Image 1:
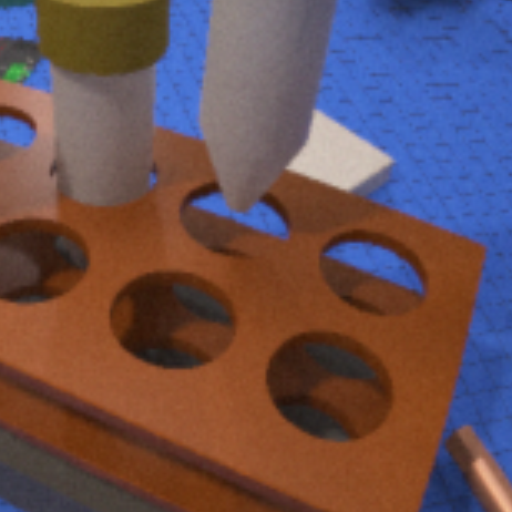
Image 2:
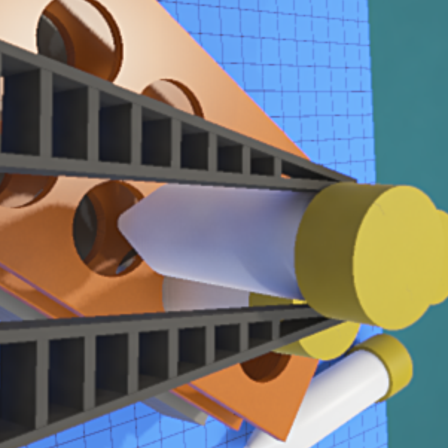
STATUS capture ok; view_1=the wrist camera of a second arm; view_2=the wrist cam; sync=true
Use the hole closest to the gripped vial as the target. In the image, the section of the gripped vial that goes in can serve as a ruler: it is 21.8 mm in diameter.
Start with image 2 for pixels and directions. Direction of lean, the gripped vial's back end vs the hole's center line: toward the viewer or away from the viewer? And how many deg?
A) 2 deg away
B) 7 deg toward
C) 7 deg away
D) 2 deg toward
D

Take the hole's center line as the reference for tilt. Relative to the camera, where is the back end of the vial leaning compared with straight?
Toward the camera

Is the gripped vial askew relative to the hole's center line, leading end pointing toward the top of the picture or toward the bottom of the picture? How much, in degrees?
3 deg up

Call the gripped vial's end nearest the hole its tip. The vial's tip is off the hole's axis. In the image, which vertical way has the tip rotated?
Up

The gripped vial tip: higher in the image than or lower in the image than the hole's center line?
higher

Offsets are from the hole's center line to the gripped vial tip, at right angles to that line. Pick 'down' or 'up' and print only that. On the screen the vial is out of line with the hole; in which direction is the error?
up
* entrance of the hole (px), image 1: [235, 216]
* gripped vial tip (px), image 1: [238, 204]
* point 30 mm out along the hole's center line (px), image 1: [253, 100]
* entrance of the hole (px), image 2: [114, 228]
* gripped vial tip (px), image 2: [127, 223]
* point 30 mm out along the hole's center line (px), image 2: [193, 232]
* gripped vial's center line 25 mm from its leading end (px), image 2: [190, 231]
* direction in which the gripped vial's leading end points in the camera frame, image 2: [-0.73, -0.08, 0.67]
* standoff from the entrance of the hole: 4.9 mm
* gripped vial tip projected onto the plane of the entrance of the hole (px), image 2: [115, 222]
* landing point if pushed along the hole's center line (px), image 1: [236, 221]

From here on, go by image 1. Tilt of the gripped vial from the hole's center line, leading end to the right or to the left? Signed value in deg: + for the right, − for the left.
-1
